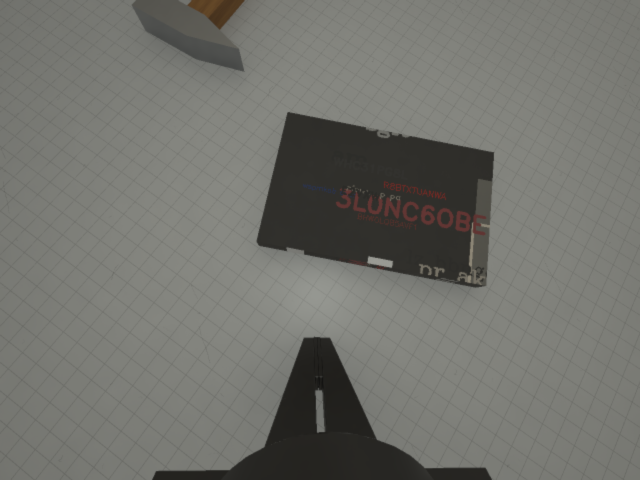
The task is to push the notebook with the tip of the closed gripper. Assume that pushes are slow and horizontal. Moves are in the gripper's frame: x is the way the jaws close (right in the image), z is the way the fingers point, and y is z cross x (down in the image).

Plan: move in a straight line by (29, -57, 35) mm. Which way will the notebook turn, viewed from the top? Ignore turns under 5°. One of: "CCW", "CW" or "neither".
neither

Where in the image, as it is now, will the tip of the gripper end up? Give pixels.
(363, 231)

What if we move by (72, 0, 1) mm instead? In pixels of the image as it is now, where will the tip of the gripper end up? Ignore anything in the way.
(438, 342)
